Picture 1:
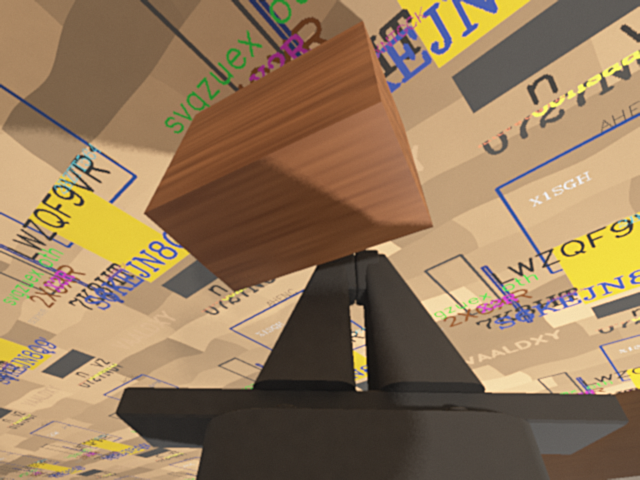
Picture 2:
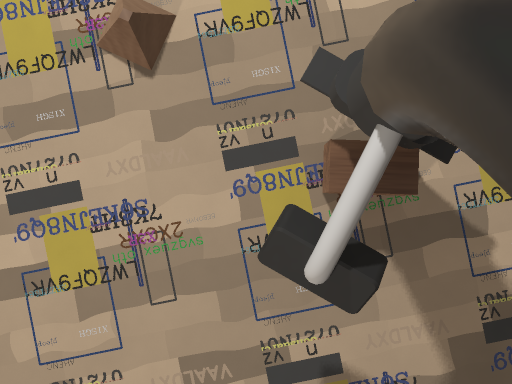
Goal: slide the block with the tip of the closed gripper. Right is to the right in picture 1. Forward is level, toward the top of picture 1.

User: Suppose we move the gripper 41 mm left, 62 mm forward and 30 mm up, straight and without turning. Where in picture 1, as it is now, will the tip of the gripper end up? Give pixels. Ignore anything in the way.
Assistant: [107, 129]

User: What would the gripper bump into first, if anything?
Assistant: The block

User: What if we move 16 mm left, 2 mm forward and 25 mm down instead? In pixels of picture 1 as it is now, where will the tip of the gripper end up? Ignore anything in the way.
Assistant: [305, 203]

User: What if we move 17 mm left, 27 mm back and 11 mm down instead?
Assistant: [304, 280]

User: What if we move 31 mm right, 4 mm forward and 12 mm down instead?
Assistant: [444, 224]

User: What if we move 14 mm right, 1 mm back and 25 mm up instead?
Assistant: [408, 329]

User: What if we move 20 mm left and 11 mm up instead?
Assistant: [290, 285]

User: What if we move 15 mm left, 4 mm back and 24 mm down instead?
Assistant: [308, 218]
